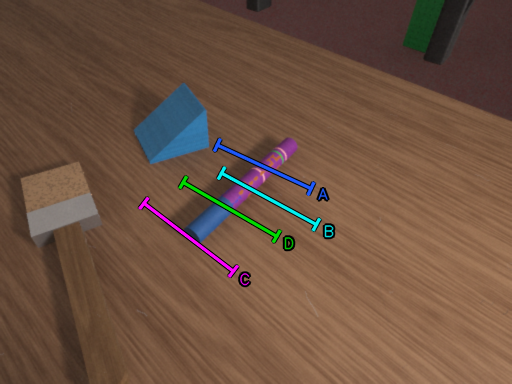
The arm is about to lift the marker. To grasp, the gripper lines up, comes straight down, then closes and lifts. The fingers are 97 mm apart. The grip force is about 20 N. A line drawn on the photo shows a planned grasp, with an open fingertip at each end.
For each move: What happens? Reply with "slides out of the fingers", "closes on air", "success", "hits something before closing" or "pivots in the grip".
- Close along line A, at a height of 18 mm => closes on air
